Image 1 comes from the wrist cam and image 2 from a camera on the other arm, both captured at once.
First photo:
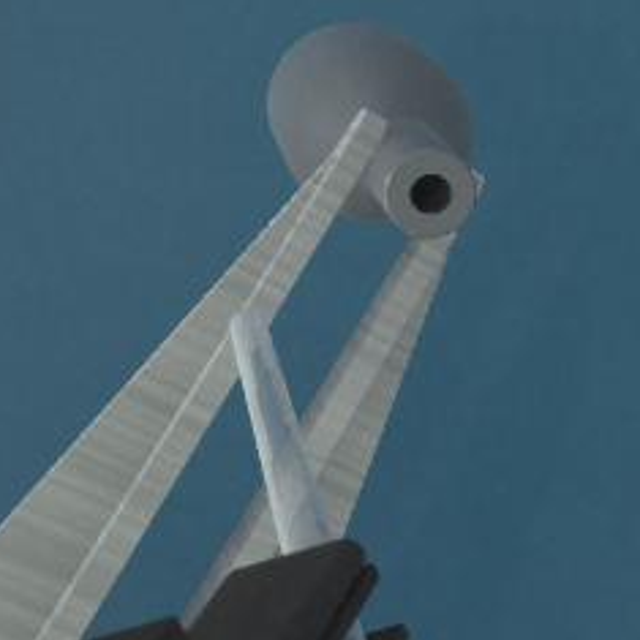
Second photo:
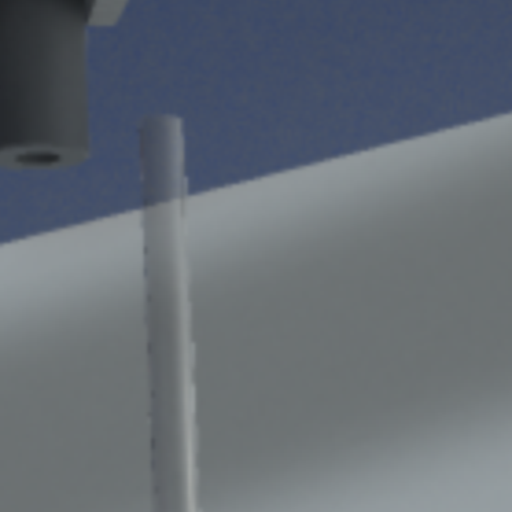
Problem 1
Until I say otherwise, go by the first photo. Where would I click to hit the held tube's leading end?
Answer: (247, 325)
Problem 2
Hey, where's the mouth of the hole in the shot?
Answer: (431, 194)
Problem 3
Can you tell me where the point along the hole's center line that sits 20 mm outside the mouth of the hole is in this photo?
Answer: (454, 221)
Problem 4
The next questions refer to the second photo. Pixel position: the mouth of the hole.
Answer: (37, 158)
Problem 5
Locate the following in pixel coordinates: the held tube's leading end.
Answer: (160, 120)
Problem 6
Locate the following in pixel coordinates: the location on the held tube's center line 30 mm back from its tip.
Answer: (172, 411)
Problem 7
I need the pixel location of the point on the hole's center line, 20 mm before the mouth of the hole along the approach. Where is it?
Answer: (42, 321)
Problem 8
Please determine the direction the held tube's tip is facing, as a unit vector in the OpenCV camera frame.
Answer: [-0.04, -0.98, 0.19]
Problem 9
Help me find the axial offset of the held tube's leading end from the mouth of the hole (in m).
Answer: 0.0029 m
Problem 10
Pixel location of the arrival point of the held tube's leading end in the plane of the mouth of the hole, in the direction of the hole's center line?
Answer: (159, 93)
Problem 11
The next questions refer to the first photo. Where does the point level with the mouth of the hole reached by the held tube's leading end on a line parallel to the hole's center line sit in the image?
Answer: (246, 320)
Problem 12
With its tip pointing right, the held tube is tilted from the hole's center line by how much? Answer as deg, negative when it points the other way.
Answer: 0
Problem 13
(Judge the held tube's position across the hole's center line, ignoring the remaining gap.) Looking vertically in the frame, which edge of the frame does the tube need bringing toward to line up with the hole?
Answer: The top edge
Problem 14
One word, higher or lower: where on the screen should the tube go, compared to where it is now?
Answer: higher
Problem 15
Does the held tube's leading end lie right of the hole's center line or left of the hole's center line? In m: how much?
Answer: Left, 0.0250 m
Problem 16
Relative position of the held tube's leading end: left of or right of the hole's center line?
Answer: Left
